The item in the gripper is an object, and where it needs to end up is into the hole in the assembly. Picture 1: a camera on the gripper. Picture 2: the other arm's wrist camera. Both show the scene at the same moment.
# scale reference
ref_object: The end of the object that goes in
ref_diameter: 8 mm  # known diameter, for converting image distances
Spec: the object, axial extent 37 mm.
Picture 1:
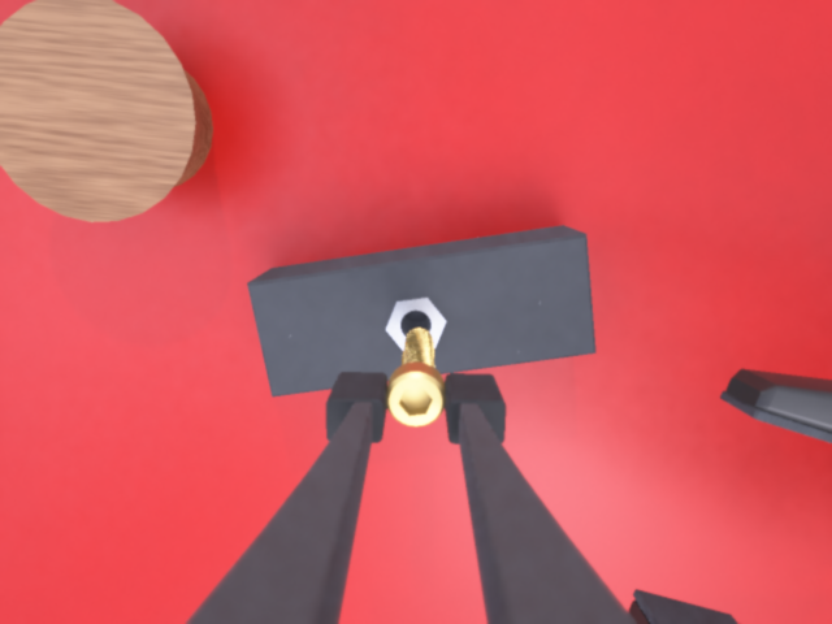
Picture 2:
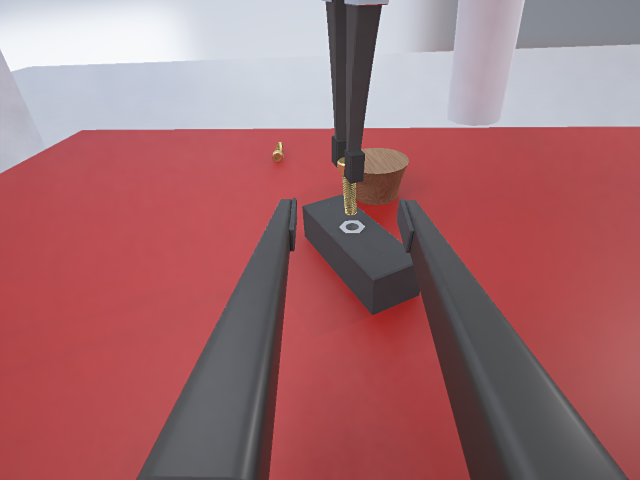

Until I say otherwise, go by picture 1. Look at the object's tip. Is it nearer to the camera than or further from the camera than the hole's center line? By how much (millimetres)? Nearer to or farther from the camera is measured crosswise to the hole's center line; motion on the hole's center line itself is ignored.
further, 1.2 mm

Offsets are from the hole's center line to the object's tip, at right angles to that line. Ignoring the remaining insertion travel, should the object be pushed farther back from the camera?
No.

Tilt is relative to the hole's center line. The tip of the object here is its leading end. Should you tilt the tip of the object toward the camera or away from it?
away

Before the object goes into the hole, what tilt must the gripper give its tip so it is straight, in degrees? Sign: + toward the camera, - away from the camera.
-3°
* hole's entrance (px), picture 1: [415, 325]
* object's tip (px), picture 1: [419, 341]
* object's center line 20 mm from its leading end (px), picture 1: [417, 369]
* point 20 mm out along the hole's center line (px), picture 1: [414, 345]
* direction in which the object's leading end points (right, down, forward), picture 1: [0.03, -0.28, 0.96]
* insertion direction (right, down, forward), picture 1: [0.01, -0.23, 0.97]
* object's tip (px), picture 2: [351, 212]
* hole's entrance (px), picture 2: [352, 226]
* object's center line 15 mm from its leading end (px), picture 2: [349, 192]
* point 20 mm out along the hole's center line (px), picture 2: [352, 201]
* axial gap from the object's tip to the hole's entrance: 12.1 mm
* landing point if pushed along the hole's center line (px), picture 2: [351, 227]
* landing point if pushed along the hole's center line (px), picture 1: [419, 329]

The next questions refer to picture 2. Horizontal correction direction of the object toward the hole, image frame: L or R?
R

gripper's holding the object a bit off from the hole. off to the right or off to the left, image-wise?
to the left
